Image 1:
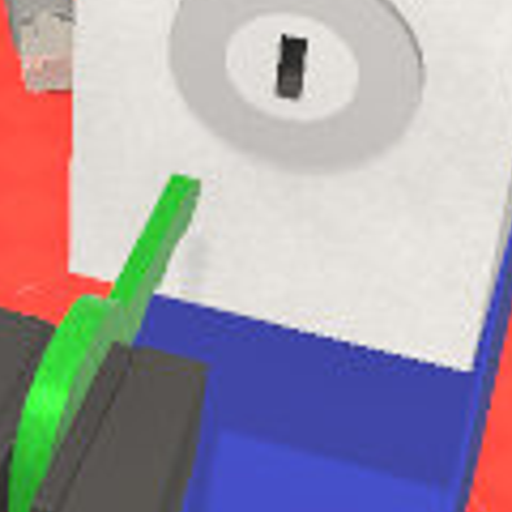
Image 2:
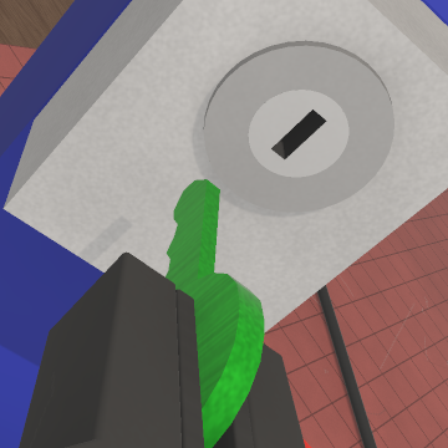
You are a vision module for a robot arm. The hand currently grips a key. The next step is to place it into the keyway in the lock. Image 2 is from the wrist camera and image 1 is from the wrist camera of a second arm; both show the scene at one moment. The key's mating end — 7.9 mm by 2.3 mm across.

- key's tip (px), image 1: (189, 185)
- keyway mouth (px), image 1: (291, 68)
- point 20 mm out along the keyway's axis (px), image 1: (239, 189)
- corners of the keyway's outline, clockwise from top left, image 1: (281, 34), (307, 39), (300, 101), (274, 95)
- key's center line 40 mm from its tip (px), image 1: (55, 448)
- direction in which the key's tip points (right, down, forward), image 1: [0.46, -0.62, 0.64]
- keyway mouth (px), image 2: (298, 134)
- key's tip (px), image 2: (195, 190)
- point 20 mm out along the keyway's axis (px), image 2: (307, 219)
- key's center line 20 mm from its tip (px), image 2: (184, 282)
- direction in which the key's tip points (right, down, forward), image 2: [0.06, -0.64, 0.77]
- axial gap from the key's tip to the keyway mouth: 7.6 mm
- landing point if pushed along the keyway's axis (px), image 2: (197, 160)
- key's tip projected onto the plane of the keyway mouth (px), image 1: (209, 141)
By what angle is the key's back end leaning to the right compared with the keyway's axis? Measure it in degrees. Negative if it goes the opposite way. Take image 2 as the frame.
-1.5
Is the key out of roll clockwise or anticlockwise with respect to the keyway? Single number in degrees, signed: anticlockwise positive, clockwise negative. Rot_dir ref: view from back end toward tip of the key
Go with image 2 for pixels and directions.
-0.8
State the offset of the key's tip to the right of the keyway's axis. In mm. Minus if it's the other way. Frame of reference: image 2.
-14.3
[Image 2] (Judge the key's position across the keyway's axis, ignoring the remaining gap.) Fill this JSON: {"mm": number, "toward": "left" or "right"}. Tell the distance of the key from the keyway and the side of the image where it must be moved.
{"mm": 14.3, "toward": "right"}
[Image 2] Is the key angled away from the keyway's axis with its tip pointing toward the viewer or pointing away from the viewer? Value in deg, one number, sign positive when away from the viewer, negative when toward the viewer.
1.4
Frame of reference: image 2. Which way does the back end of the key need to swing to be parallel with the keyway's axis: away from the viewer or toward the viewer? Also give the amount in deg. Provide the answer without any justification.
away, 1.4°
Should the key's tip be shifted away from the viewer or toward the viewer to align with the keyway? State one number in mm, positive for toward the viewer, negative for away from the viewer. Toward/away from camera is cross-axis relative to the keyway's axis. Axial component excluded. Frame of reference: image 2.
3.7
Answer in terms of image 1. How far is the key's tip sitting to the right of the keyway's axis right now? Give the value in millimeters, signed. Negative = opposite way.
-4.8
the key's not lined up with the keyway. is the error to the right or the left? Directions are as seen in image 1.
to the left
